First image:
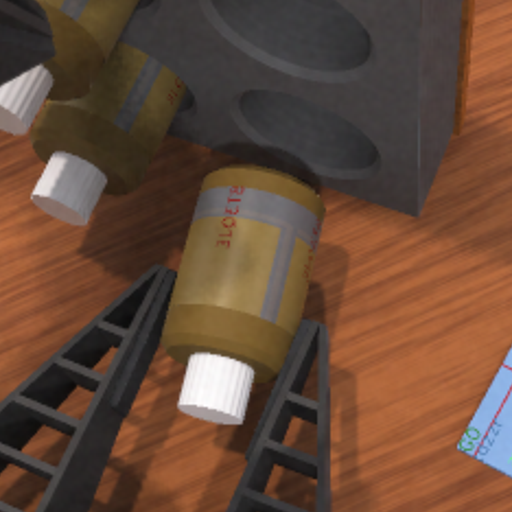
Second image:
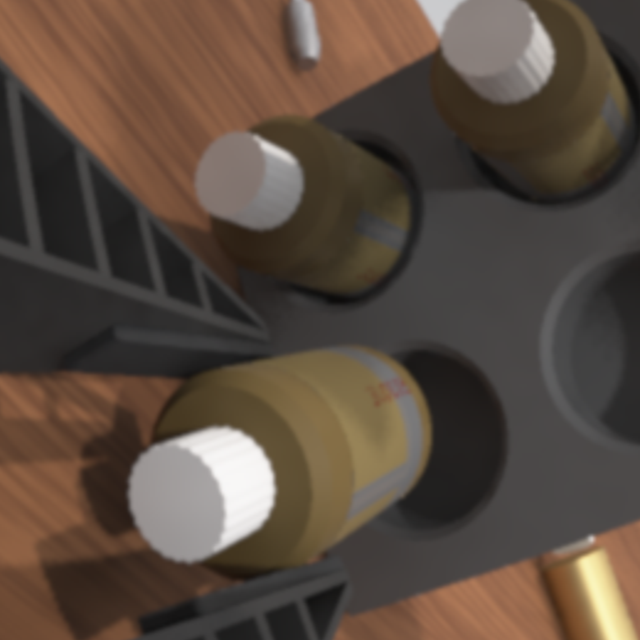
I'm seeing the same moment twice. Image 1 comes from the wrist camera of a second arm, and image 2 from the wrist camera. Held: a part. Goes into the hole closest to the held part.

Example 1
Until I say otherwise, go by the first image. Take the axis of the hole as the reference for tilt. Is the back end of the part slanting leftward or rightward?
It slants rightward.
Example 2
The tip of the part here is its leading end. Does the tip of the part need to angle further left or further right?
Further right
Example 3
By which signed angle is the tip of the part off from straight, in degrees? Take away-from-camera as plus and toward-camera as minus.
+2.7°
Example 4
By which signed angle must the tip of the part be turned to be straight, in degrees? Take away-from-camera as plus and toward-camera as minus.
-2.7°
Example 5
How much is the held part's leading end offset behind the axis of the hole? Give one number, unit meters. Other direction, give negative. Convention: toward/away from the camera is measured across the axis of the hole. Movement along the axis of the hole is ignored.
+0.0042
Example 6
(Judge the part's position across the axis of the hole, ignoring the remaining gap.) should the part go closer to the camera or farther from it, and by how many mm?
closer to the camera, 4.2 mm
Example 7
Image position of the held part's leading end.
(266, 190)
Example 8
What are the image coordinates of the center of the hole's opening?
(304, 136)
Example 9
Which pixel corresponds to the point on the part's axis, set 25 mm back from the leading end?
(241, 286)
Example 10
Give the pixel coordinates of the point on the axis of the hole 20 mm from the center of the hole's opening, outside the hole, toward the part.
(272, 208)
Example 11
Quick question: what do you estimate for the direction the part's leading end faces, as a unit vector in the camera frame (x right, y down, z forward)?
[0.19, -0.91, 0.36]
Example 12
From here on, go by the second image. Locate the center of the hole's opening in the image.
(411, 440)
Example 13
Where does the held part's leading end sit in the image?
(356, 427)
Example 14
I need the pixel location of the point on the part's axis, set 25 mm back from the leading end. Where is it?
(291, 454)
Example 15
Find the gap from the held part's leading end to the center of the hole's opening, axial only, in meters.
0.0150
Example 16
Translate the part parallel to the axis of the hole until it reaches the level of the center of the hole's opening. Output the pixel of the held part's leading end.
(391, 426)
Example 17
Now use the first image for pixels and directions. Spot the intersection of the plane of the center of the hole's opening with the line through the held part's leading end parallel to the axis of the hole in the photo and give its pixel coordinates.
(290, 137)
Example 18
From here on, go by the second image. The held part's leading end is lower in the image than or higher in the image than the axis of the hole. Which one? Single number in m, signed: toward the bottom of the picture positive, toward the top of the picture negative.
-0.0030
